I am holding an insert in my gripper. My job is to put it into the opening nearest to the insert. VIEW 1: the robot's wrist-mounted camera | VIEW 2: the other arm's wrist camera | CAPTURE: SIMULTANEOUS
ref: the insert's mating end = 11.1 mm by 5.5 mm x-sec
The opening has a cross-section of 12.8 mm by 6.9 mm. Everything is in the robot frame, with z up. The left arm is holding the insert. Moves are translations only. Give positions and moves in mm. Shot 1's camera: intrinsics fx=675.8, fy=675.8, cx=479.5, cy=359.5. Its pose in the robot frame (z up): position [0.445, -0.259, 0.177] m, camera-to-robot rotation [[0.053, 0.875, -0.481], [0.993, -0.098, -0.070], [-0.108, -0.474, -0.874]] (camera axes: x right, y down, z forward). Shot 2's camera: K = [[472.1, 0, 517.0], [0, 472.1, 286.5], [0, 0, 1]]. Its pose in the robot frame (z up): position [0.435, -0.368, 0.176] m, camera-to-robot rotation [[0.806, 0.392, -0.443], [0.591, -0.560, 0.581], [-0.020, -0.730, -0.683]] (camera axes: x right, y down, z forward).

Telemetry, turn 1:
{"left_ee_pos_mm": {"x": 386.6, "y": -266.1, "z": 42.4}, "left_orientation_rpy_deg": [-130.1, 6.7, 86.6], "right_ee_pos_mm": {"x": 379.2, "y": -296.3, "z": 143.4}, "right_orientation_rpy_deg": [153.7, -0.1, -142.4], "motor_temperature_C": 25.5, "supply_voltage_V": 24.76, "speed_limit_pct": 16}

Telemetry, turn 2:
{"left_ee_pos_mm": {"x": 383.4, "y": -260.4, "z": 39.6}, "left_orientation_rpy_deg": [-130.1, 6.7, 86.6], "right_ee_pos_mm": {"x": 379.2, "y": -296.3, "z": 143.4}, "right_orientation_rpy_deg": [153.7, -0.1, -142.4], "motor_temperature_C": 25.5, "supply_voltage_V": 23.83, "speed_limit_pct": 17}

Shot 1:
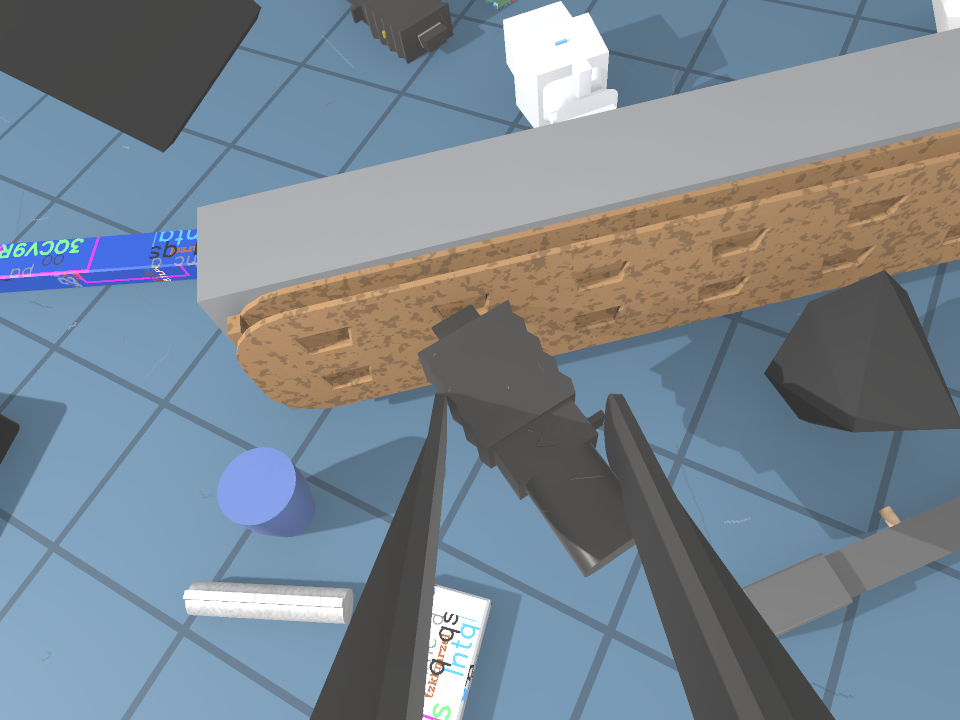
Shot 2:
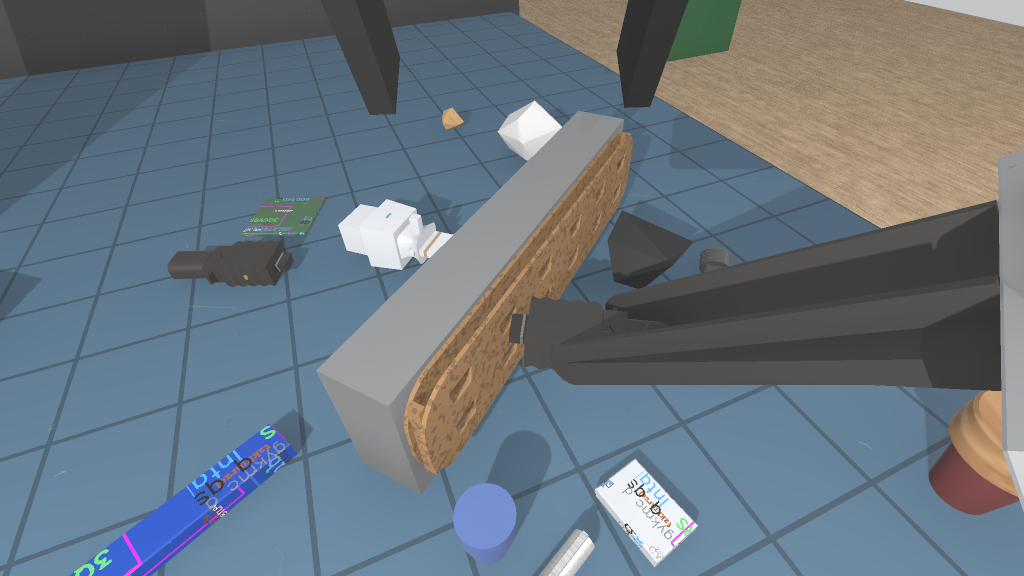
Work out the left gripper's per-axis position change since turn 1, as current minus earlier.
{"x": -3.2, "y": 5.7, "z": -2.8}
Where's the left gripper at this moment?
{"x": 383.4, "y": -260.4, "z": 39.6}
